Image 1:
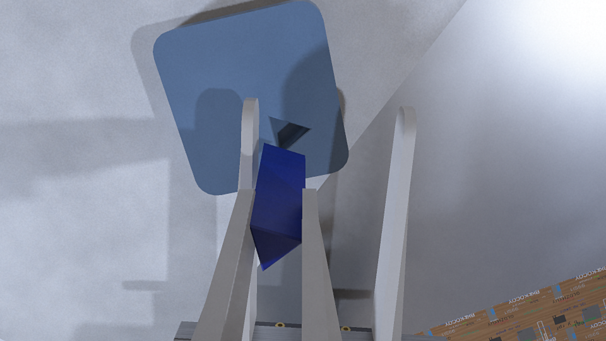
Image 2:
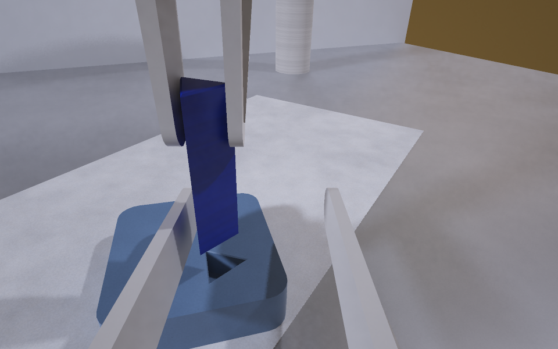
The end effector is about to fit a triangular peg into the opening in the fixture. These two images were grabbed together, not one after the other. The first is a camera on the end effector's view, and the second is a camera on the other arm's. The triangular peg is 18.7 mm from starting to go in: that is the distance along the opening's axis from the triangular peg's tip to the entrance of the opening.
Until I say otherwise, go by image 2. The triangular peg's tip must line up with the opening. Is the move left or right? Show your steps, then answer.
Tip at (212, 238), opening at (220, 263)
Gap along the axis ≈ 18.7 mm
Pushed straight in, it lands at (215, 271)
Its miss has a component of 5.5 px left
Scale that way ≈ 2.33 px/mm
Offset = 5.5 / 2.33 = 2.4 mm
Final answer: Right
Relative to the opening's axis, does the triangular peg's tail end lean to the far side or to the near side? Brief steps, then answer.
Tip at (212, 238)
50 mm back along its center line: (201, 124)
If it were straight, that would be at (201, 121)
The difference has a component of 3.1 px to the near side
At about 1.1 px/mm, that's 3.1 / 1.1 = 2.8 mm
Its tail end leans asin(2.8 / 50) = 3° that way, so its tip points to the far side
Final answer: Near side
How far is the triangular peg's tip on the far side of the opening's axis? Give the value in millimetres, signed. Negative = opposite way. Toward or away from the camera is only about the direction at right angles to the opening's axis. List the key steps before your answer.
Image 2: tip at (212, 238), opening at (220, 263)
Image 1: tip at (281, 159), opening at (286, 134)
Let g be the gap along the axis, d the offset away from image 2's camera, and s the offset to the right in image 2
s ≈ -2.4 mm
In image 2 it looks 10.3 mm out along the axis: 0.72 g + 0.69 d + 0.01 s = 10.3
In image 1 it looks 10.9 mm out along the axis: 0.32 g - 0.9 d - 0.28 s = 10.9
Solving: g = 18.8 mm, d = -4.7 mm
Final answer: -4.7
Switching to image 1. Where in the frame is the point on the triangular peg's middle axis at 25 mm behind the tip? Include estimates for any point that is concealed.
(278, 187)
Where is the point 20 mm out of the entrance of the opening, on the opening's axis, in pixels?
(284, 149)
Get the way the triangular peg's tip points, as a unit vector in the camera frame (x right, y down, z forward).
[0.00, -0.44, 0.90]
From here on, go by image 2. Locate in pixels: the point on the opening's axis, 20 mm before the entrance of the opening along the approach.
(217, 228)
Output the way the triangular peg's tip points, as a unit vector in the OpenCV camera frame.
[-0.03, 0.84, 0.54]
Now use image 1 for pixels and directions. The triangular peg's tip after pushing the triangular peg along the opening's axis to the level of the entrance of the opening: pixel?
(283, 144)
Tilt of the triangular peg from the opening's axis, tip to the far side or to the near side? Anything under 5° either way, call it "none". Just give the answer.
none
